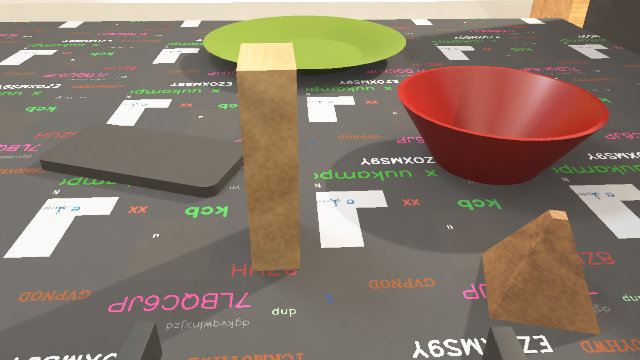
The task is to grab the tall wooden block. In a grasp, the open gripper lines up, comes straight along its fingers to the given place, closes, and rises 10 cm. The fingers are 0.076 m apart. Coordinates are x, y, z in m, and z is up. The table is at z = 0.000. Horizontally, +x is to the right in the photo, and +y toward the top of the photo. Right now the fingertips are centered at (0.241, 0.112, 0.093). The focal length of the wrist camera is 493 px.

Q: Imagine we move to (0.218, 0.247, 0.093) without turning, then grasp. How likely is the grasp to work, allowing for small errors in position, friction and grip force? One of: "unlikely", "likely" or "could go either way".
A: could go either way

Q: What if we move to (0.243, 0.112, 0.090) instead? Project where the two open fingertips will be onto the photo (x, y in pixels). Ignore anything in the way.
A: (168, 345) and (491, 350)

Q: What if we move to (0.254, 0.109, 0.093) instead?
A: (211, 349) and (546, 354)

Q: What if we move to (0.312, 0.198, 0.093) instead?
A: (406, 162) and (605, 164)

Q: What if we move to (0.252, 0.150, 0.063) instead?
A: (237, 310) and (467, 314)

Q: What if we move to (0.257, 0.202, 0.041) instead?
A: (270, 259) and (442, 262)
